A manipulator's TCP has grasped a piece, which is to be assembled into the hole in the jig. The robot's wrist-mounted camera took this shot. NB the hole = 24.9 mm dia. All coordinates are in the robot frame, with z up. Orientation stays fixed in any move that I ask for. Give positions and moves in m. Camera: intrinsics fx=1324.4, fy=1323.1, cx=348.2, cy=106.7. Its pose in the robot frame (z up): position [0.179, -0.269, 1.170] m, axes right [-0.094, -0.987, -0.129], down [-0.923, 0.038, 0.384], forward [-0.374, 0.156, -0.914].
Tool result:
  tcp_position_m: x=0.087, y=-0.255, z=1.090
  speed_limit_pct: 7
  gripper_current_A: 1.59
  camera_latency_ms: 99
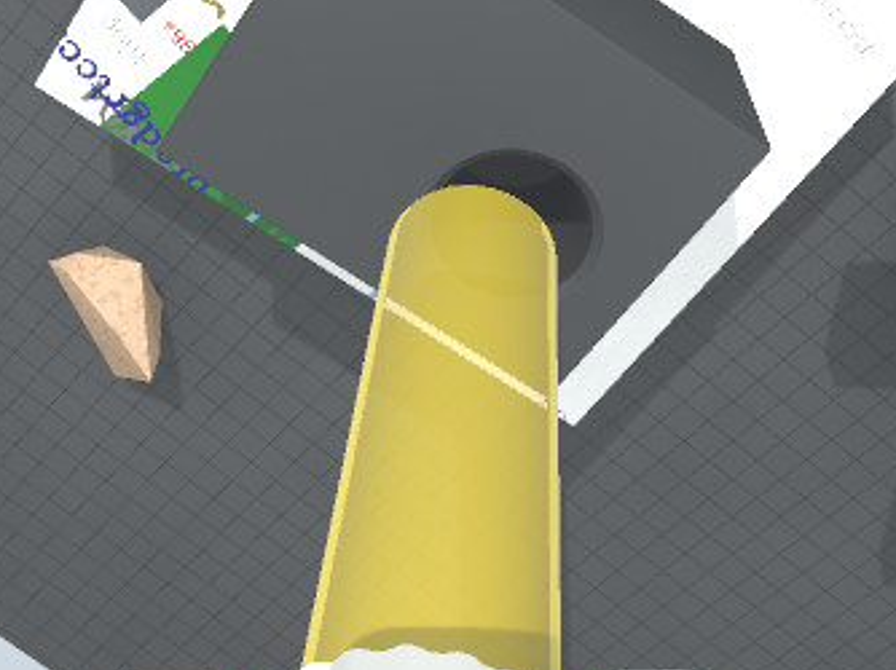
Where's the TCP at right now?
x=0.087, y=-0.255, z=1.090
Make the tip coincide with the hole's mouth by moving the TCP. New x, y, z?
x=0.078, y=-0.260, z=1.067
